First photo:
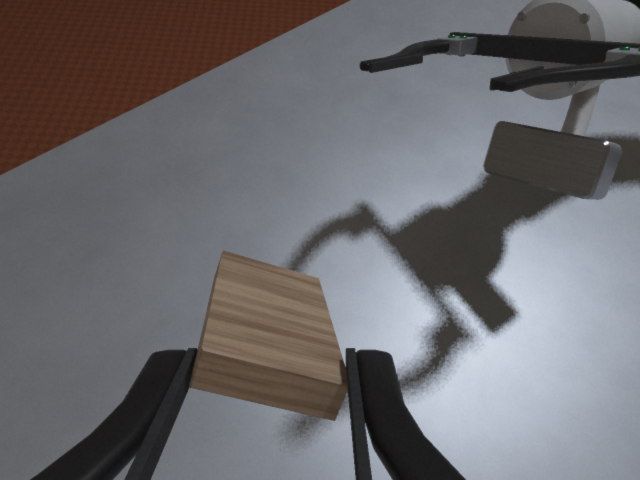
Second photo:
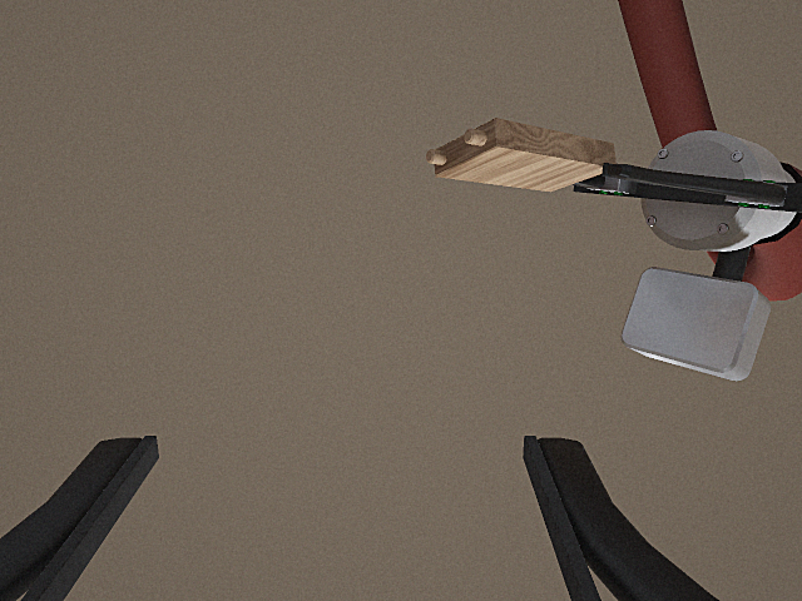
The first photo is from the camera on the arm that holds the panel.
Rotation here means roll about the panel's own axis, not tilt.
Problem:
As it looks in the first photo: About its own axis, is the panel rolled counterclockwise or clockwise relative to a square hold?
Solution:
Clockwise
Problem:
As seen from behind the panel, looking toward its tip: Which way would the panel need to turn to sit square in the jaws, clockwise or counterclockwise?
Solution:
Counterclockwise
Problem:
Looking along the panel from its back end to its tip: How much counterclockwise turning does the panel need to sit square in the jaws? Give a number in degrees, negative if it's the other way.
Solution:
20
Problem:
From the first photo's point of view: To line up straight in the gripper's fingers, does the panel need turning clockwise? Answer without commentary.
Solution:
No
